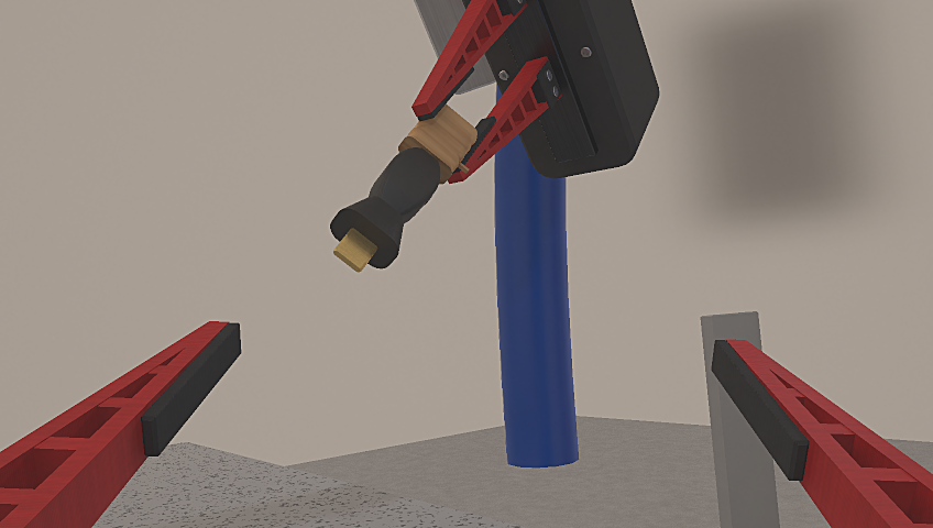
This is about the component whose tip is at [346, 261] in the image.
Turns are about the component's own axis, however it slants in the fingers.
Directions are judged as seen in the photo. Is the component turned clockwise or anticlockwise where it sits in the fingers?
anticlockwise
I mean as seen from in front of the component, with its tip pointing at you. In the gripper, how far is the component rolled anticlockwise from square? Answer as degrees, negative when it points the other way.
30
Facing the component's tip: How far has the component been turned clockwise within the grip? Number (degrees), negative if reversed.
-30
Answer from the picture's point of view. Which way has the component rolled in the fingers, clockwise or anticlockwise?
anticlockwise
